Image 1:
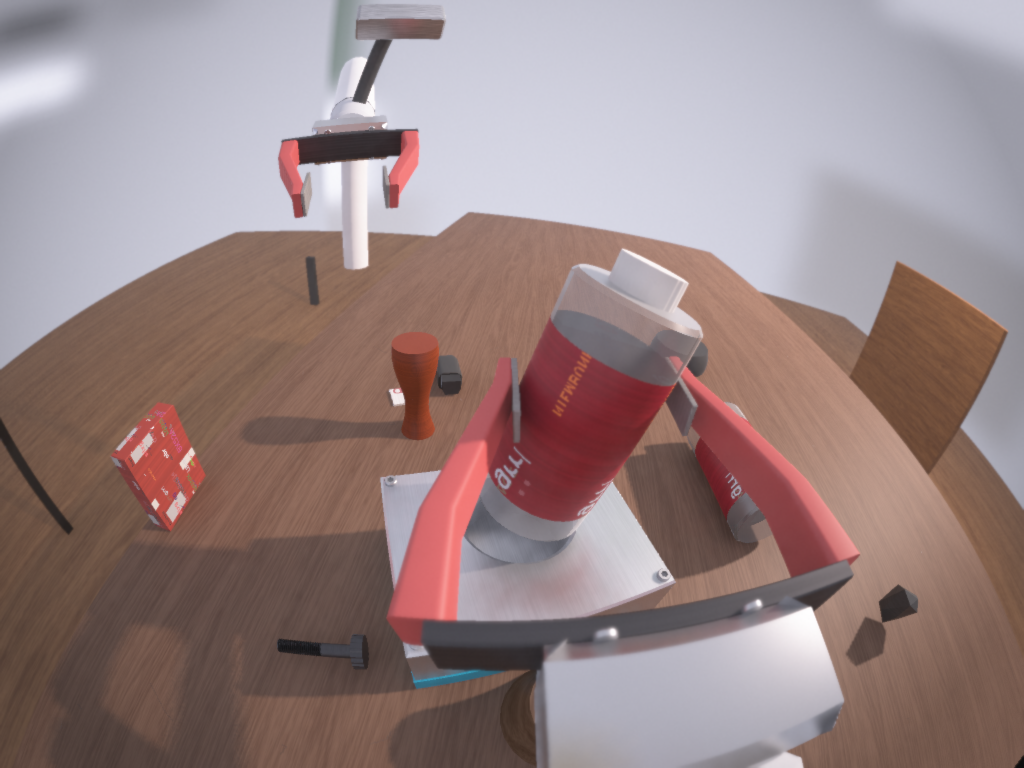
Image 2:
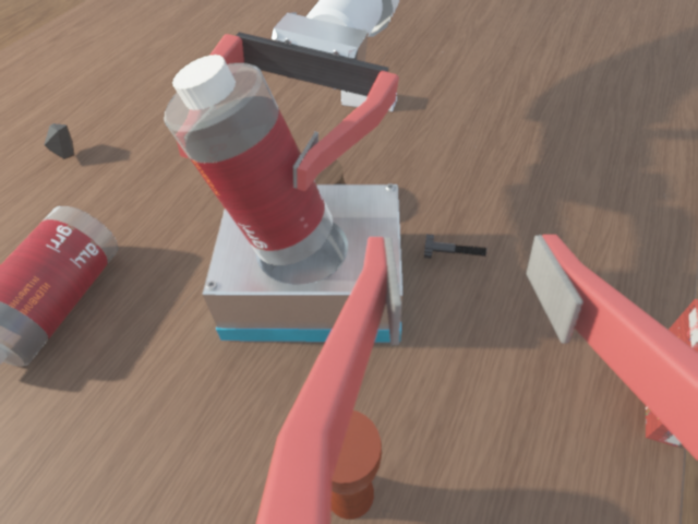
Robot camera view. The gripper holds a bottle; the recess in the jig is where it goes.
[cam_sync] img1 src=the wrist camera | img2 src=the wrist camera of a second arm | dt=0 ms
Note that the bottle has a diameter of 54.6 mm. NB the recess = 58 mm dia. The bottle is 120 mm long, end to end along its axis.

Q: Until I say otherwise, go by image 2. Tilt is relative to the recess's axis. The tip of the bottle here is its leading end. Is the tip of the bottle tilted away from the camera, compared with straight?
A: No
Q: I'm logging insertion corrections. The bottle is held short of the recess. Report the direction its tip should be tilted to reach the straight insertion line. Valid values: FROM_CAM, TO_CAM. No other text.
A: FROM_CAM
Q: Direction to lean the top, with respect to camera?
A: Toward the camera.
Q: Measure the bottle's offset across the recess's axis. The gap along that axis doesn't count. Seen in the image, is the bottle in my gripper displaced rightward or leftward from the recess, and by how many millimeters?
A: Leftward, 3.4 mm
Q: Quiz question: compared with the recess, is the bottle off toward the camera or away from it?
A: Away from it
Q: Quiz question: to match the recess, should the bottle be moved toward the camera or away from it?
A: Toward it
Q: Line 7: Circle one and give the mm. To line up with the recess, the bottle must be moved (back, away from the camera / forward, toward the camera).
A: Forward, toward the camera, 2.5 mm
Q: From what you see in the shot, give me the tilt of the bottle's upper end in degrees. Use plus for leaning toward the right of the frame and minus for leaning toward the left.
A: -15°
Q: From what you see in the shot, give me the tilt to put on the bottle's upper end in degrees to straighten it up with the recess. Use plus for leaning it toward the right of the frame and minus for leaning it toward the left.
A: 15°
